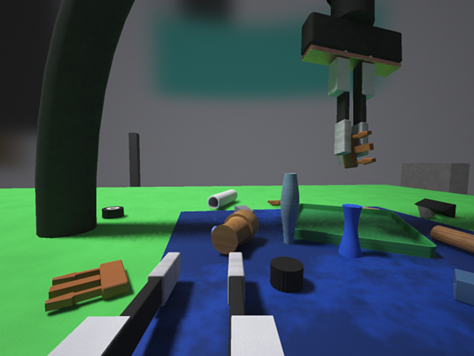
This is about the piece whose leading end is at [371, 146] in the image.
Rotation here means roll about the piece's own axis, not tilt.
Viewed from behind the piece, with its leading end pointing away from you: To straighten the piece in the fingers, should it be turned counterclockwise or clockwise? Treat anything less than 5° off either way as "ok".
counterclockwise
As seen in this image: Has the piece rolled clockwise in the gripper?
no
